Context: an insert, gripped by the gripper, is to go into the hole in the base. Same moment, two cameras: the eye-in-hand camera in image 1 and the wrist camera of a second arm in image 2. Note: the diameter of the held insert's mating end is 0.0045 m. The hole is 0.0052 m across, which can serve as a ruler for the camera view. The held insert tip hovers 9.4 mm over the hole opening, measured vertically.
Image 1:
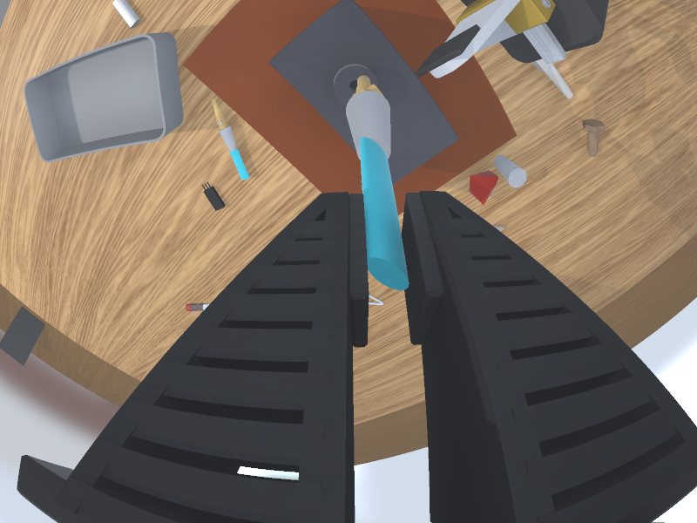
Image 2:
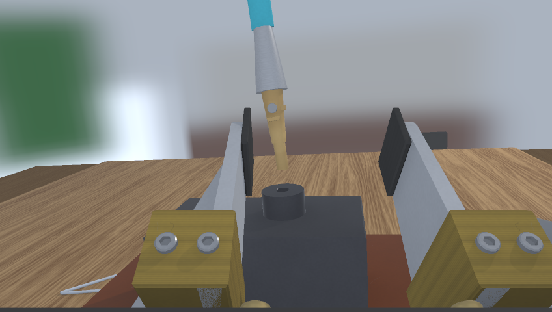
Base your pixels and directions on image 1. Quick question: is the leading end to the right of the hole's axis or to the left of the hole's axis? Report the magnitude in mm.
2.0 mm right

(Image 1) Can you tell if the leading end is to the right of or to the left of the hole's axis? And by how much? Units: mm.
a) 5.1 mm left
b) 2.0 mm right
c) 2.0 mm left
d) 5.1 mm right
b

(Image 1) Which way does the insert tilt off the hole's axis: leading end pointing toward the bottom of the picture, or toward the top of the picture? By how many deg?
9° up

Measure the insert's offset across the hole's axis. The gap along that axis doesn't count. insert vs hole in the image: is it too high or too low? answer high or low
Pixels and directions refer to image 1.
high

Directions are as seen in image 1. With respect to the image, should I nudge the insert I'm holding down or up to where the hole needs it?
down

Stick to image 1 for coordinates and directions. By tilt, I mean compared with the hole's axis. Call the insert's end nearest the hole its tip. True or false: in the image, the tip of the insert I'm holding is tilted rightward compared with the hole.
True

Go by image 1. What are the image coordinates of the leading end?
[363, 81]

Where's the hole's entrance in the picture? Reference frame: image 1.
[356, 86]

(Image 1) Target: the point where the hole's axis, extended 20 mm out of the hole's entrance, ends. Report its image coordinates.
[360, 95]

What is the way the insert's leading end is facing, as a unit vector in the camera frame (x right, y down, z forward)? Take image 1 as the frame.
[0.00, -0.76, 0.65]

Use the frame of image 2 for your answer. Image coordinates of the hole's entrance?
[282, 189]

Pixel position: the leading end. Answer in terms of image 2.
[282, 169]

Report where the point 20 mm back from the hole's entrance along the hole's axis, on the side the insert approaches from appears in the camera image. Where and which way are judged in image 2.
[278, 140]

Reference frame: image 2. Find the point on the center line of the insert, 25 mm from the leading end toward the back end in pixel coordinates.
[273, 104]

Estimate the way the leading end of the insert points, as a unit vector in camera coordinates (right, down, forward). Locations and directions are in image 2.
[0.14, 0.99, 0.07]

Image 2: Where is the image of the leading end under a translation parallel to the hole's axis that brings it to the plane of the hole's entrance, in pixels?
[284, 192]

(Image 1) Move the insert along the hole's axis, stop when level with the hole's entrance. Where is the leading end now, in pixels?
[361, 78]

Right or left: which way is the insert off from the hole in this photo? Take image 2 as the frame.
It's off to the right.

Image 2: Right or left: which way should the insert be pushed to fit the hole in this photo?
It should be pushed to the left.

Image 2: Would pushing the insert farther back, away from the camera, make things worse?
No
